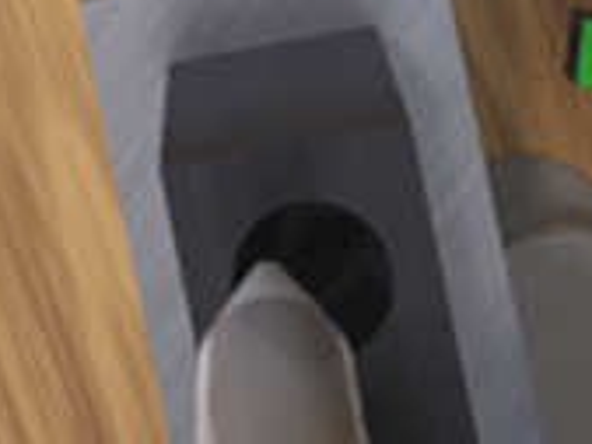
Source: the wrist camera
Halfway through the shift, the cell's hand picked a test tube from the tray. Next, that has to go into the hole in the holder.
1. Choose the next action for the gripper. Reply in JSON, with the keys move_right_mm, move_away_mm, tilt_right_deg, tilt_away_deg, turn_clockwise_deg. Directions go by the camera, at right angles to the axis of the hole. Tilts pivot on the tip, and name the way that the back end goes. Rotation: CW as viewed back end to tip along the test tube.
{"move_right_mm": 5.2, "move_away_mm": 2.0, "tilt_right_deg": 0, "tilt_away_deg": 0, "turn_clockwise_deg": 0}
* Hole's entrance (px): [313, 281]
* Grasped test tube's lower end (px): [267, 278]
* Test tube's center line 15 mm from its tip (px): [276, 378]
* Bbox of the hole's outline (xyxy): [232, 201, 394, 362]
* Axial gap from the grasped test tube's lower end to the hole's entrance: 1.6 mm
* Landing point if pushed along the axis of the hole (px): [267, 268]
